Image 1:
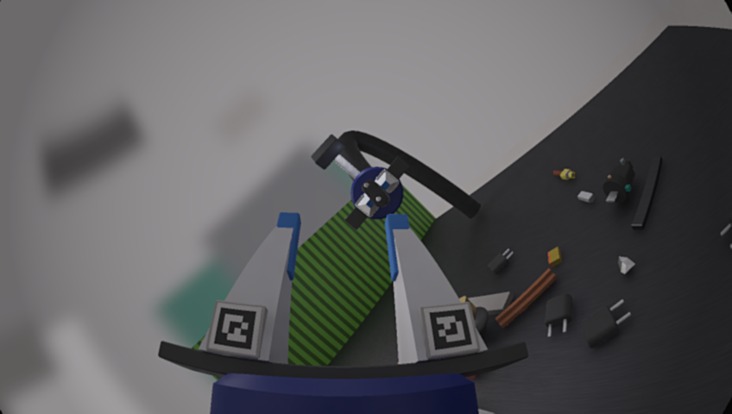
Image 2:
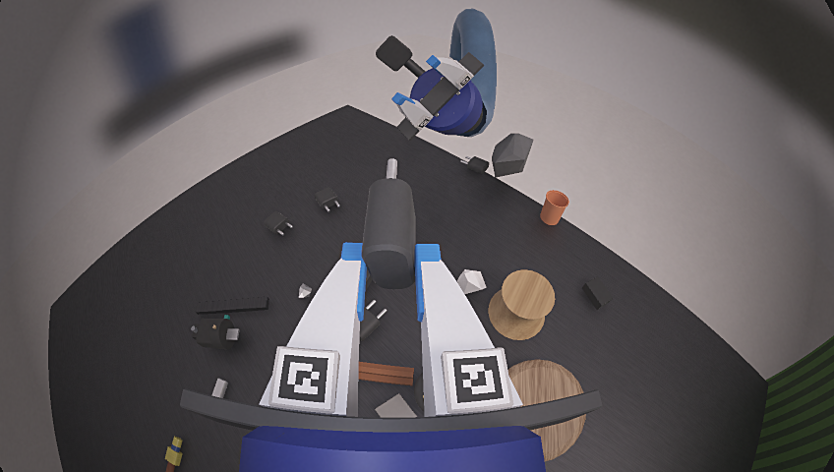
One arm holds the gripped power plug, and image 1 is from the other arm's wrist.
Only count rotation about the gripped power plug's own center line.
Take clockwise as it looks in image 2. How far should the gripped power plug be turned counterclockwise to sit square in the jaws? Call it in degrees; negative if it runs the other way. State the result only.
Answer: -9
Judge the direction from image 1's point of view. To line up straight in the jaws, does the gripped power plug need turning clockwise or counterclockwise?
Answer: Counterclockwise
